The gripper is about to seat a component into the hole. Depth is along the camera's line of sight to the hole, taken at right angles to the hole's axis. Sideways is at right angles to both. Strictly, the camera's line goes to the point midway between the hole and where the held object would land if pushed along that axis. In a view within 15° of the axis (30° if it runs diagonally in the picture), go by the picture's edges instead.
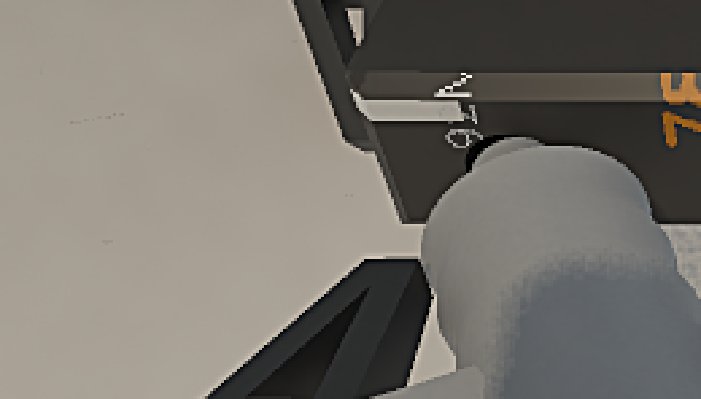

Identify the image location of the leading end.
(513, 172)
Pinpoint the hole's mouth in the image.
(512, 170)
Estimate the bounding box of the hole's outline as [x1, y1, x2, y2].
[465, 135, 558, 204]
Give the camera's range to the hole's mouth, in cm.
12.4 cm
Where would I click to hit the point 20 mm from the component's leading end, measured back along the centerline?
(566, 305)
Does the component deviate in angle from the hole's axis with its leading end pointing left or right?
Left
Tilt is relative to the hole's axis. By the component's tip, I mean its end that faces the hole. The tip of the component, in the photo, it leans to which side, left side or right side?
left
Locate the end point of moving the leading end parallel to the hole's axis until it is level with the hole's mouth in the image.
(517, 159)
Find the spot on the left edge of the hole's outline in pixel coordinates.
(466, 155)
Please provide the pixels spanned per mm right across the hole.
10.3
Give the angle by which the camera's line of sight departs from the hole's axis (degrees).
43°
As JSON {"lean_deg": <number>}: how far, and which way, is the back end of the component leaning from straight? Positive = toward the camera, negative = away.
{"lean_deg": 12}
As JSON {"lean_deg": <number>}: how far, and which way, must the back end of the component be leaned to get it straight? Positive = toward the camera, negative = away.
{"lean_deg": -12}
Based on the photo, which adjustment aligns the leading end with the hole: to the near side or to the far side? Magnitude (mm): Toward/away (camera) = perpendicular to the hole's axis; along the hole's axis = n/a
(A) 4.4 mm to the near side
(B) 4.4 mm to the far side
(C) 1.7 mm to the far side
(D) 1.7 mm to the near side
C
